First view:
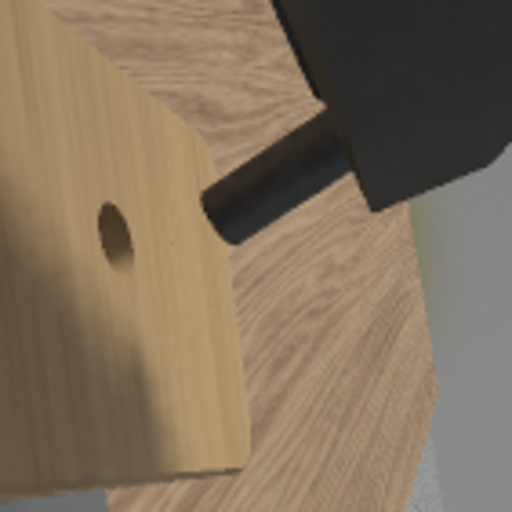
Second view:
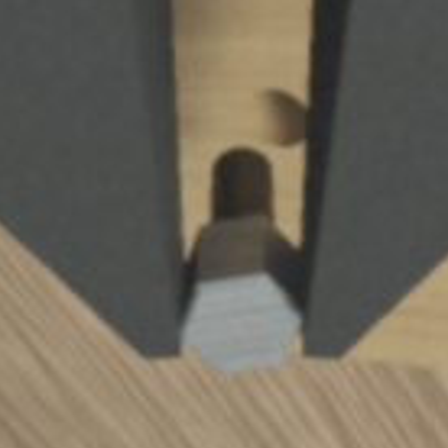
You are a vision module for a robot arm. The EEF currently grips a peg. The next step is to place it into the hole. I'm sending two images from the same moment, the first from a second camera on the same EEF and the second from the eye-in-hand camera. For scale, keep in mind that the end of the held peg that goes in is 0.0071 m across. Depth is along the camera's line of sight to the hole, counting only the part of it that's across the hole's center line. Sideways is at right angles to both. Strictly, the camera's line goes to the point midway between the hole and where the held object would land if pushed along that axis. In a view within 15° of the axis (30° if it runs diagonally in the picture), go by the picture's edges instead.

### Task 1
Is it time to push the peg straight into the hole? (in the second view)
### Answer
Not yet. Tilt the peg's tail end 15 degrees to the left and 16 degrees away from the viewer, pivoting on its leading end. Then guide it straight in.
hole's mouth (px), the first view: [116, 240]
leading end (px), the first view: [216, 221]
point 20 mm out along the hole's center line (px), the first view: [278, 211]
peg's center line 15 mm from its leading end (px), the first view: [325, 149]
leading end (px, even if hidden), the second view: [242, 171]
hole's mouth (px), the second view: [277, 118]
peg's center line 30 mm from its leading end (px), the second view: [241, 317]
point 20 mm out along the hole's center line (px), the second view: [216, 206]
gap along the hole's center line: 13 mm
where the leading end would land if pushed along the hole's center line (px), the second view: [278, 118]
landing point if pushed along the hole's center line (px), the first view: [116, 238]
